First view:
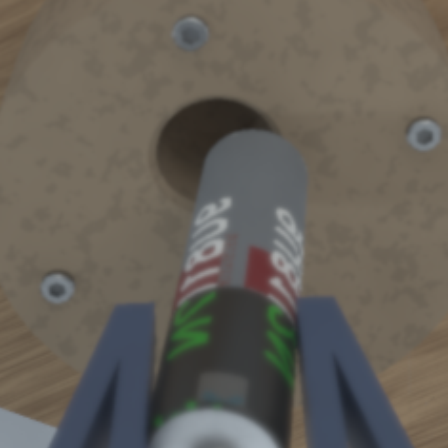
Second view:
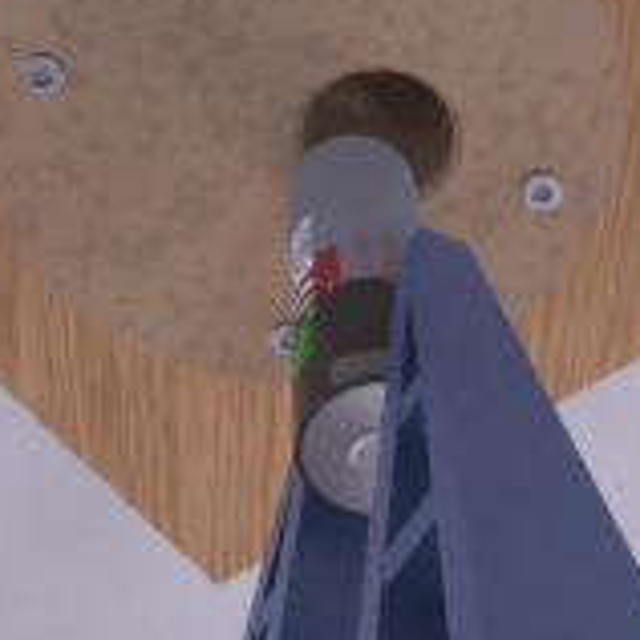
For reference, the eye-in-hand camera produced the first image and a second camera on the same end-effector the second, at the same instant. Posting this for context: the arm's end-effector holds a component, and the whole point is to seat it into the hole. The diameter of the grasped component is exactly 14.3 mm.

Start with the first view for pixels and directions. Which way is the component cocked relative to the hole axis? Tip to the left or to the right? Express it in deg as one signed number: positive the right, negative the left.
7
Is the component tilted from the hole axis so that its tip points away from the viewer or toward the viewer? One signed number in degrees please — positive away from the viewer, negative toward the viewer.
0
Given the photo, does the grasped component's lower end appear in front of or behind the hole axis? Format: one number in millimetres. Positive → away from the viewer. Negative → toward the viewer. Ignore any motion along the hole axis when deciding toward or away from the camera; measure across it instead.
1
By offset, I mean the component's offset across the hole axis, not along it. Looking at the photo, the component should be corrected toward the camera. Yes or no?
Yes
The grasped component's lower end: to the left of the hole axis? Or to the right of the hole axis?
right
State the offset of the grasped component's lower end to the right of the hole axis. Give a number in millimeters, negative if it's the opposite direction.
5
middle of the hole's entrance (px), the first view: [216, 156]
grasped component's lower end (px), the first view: [255, 174]
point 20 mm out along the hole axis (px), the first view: [218, 244]
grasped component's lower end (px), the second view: [351, 192]
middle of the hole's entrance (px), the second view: [377, 141]
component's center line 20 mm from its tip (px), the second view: [360, 277]
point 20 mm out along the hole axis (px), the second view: [380, 238]
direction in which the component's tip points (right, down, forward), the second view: [-0.06, -0.44, 0.90]
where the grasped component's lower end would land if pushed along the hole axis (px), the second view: [351, 175]
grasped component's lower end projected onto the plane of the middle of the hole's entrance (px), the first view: [254, 159]
